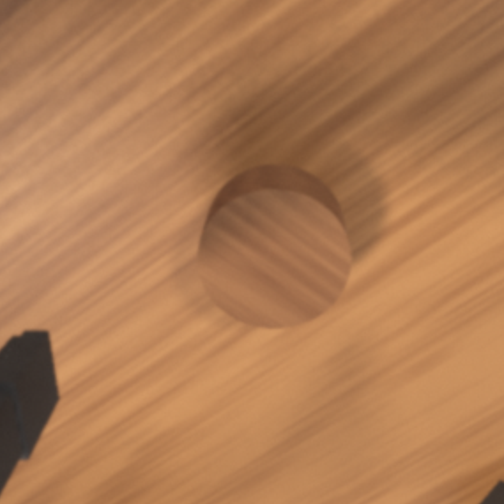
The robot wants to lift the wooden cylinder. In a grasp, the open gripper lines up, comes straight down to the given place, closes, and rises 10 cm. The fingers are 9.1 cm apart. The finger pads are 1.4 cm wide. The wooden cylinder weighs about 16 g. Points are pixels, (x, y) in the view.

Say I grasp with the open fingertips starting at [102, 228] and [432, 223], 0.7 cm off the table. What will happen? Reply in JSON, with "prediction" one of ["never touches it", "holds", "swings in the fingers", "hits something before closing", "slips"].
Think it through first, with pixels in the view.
Way in: clear.
The fingers overlap it by 1.4 cm from their tips.
Width at the pads: 3.9 cm
Once gripped, the pads press on it head-on.
Weight: about 16 g
Center of mass: [274, 245], 0.4 cm horizontally from the middle of where it's gripped
The pads can hold that.
Answer: {"prediction": "holds"}
